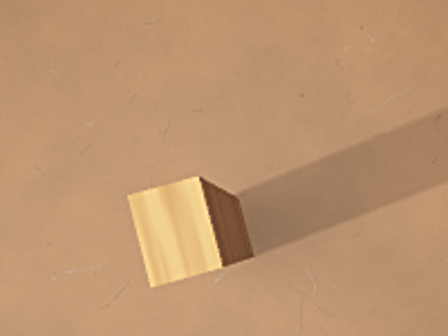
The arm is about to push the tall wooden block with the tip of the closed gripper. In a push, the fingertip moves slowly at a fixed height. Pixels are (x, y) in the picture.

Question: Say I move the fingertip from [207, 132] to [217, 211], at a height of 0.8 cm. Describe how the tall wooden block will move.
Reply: It slides along with almost no turn.
